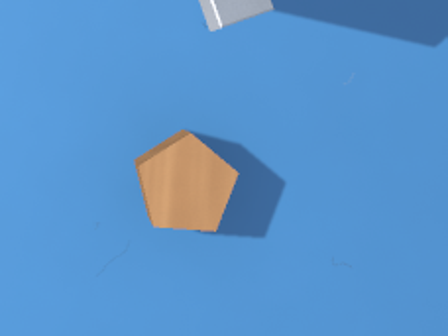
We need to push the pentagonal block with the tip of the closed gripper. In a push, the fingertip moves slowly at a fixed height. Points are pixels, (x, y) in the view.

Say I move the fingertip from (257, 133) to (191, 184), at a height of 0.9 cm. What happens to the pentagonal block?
It slides, and turns clockwise by about 30° (seen from above).
